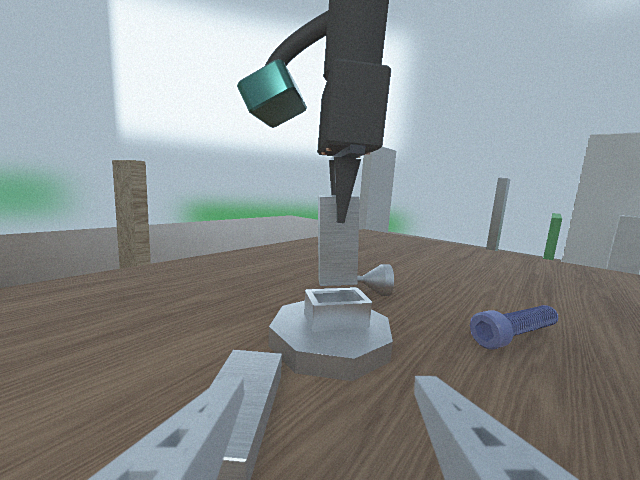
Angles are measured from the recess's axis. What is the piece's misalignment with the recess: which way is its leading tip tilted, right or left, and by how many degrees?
Right, 3 degrees
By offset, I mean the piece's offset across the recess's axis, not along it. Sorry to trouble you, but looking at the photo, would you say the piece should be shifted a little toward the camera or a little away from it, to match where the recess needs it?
toward
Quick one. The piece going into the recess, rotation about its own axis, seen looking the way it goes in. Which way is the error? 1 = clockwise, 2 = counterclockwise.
1
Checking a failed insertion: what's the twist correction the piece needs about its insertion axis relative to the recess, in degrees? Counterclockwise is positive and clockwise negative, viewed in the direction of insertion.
9°
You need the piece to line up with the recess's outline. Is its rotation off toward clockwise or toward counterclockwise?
It's off toward clockwise.
